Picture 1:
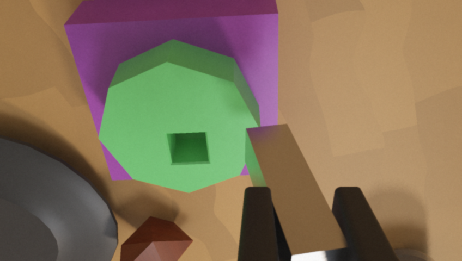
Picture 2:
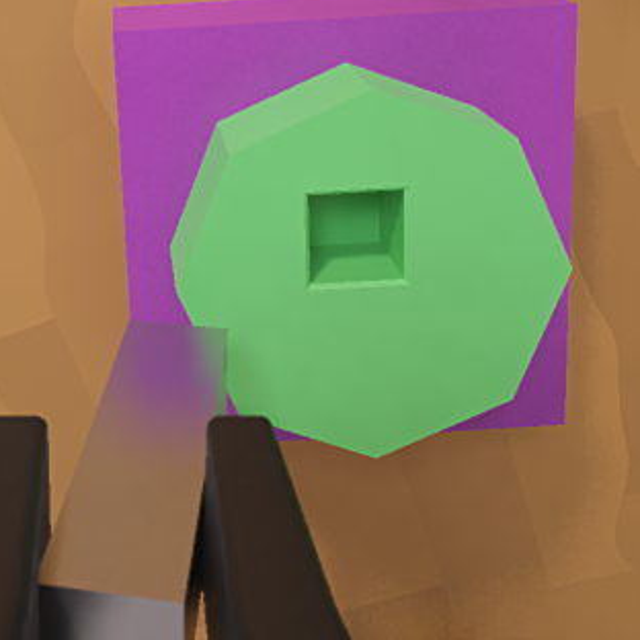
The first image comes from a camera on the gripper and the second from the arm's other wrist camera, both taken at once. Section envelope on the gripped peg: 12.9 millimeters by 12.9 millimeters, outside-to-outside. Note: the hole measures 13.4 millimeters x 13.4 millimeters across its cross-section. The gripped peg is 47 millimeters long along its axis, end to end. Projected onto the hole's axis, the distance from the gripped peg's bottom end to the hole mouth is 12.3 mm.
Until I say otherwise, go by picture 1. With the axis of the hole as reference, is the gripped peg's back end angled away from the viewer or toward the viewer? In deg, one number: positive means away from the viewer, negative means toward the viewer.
-1

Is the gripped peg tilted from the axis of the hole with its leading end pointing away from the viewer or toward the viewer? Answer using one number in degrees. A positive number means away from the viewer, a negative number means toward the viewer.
1

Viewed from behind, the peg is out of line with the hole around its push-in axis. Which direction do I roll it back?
Counterclockwise

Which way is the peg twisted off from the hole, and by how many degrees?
Clockwise, 3°

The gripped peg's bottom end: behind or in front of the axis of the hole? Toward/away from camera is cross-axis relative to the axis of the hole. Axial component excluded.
In front

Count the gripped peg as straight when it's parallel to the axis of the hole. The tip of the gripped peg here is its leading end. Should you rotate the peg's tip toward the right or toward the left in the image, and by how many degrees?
Toward the right, 11°

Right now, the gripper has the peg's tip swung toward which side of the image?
Left

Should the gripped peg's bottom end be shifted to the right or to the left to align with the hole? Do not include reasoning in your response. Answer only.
Left
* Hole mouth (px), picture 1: (188, 148)
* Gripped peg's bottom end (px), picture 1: (265, 142)
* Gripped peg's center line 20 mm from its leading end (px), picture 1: (283, 186)
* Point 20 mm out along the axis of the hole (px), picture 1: (182, 189)
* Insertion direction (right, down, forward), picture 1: [0.01, -0.60, 0.80]
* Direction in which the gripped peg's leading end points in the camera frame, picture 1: [-0.18, -0.58, 0.79]
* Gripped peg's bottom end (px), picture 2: (177, 369)
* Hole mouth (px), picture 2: (357, 239)
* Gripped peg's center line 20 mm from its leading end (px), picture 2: (155, 463)
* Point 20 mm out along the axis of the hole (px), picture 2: (397, 303)
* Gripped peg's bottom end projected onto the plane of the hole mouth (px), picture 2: (172, 324)
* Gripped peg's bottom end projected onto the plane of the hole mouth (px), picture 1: (263, 119)

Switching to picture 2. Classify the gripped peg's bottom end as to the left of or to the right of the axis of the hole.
Left
